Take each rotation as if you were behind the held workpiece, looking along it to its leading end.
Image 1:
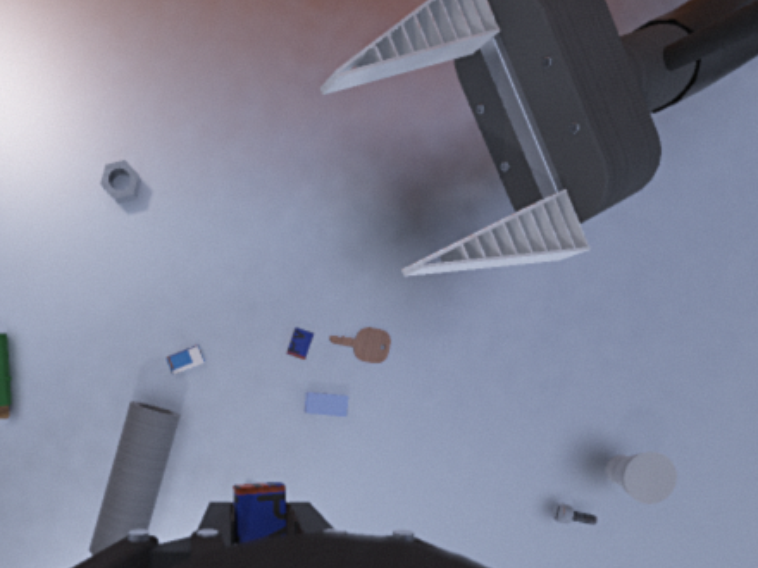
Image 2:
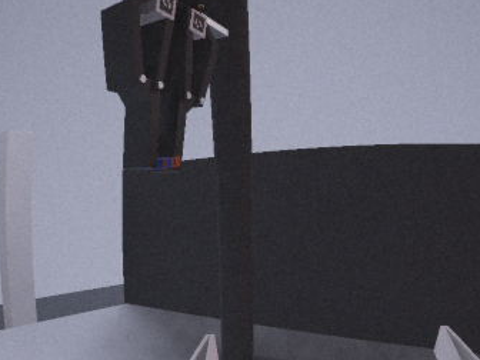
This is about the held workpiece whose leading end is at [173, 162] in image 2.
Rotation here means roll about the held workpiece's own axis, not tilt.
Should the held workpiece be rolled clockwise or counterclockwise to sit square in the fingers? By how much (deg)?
14 degrees counterclockwise

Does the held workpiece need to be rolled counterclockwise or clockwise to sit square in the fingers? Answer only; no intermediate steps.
Counterclockwise
